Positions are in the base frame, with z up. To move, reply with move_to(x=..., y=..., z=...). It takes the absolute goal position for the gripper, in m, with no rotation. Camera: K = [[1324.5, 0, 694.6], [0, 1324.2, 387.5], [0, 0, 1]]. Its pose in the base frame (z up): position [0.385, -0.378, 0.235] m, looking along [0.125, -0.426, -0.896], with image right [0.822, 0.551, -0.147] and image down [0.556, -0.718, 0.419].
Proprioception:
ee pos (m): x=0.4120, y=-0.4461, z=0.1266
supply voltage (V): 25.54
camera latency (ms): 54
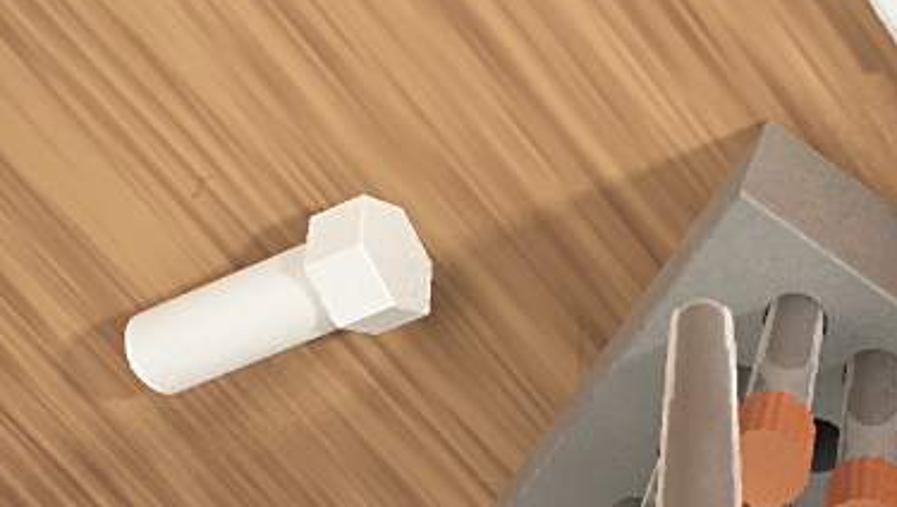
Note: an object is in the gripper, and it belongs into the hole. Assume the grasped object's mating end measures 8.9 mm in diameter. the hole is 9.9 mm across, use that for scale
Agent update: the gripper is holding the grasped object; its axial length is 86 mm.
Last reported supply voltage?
25.54 V

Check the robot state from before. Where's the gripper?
x=0.4120, y=-0.4461, z=0.1266

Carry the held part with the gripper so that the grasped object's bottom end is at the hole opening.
move_to(x=0.4411, y=-0.4618, z=0.1042)
